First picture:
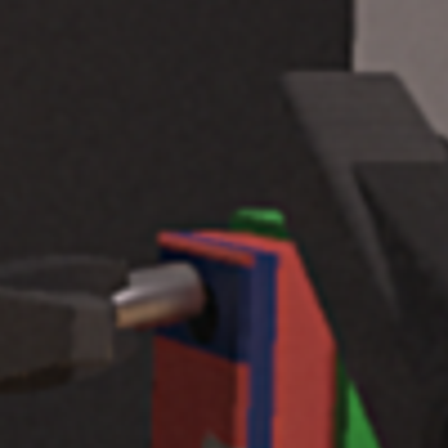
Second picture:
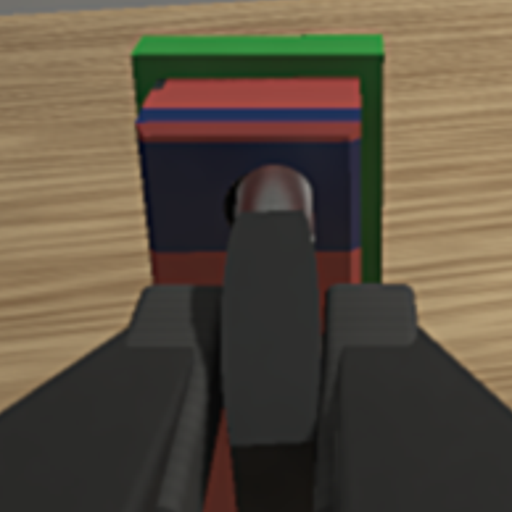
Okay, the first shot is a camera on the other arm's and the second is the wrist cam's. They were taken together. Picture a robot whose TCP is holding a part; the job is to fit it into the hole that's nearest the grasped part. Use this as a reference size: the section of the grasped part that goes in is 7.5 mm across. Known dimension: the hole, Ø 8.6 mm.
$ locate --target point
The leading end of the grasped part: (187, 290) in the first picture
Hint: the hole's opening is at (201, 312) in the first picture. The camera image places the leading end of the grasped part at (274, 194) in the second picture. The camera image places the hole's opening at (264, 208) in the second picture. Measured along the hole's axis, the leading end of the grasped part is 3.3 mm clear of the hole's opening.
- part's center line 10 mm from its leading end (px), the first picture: (126, 303)
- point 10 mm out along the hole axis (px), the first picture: (138, 313)
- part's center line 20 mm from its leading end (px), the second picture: (274, 326)
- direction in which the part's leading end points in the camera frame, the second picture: [-0.07, -0.58, 0.81]
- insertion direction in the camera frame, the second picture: [-0.01, -0.44, 0.90]
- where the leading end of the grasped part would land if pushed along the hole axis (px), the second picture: (276, 181)
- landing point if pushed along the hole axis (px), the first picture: (207, 290)

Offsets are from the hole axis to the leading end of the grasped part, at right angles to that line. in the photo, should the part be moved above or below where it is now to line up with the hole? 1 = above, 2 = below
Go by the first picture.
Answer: 2

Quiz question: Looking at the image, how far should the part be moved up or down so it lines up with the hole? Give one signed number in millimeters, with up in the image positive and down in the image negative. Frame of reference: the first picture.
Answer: -3 mm

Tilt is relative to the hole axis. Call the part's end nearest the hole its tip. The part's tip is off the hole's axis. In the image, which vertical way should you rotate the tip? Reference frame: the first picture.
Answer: Down

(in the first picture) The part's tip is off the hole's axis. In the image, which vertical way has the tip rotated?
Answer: Up

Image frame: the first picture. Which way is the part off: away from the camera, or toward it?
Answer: toward

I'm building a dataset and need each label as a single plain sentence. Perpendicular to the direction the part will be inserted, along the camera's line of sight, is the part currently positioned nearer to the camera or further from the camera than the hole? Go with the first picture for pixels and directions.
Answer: It is positioned nearer to the camera.

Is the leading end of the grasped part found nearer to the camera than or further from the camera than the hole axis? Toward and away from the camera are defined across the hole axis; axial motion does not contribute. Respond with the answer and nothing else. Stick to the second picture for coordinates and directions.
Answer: nearer

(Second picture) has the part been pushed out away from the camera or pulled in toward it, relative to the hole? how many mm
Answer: pulled in toward the camera, 3 mm
